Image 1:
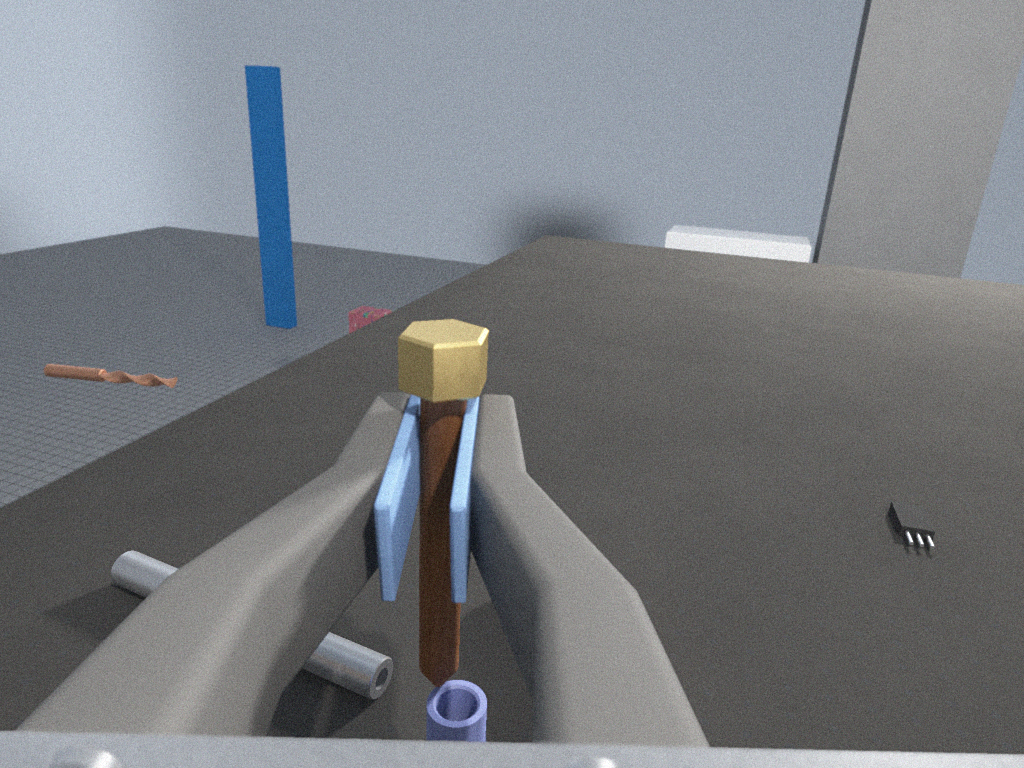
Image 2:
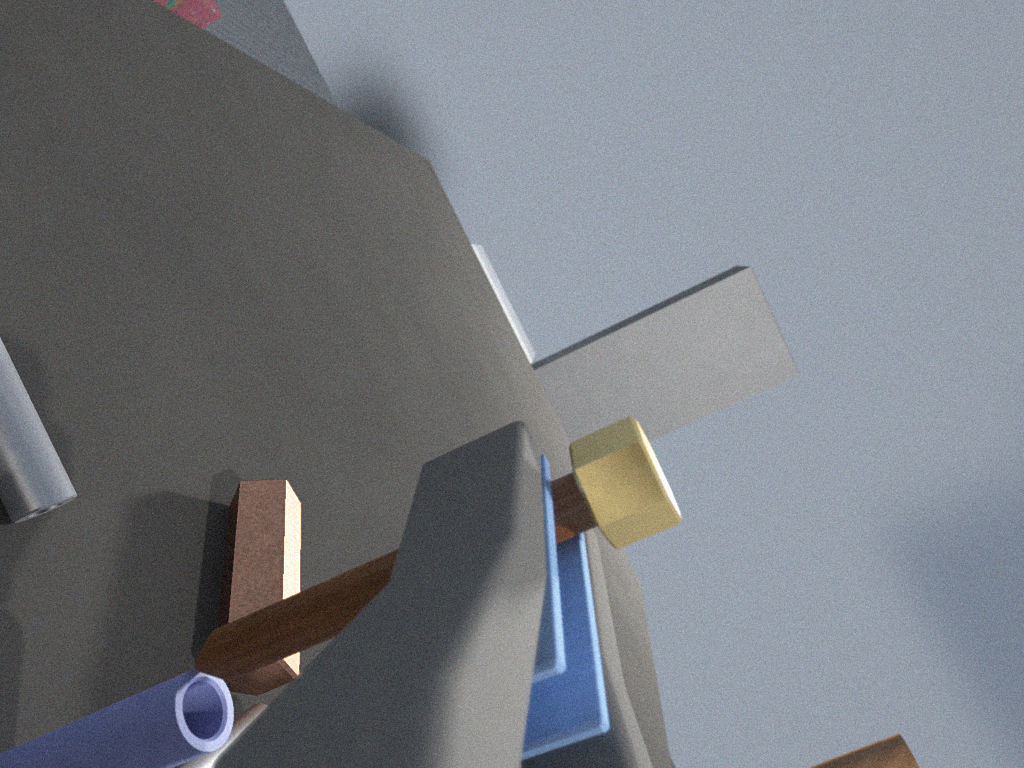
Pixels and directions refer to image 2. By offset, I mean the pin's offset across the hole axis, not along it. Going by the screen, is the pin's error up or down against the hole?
The error is up on the screen.
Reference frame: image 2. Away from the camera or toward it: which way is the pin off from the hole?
away
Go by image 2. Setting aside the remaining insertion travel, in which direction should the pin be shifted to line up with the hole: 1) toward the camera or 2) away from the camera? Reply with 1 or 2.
1
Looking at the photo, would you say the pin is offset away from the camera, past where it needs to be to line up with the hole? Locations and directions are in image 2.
Yes
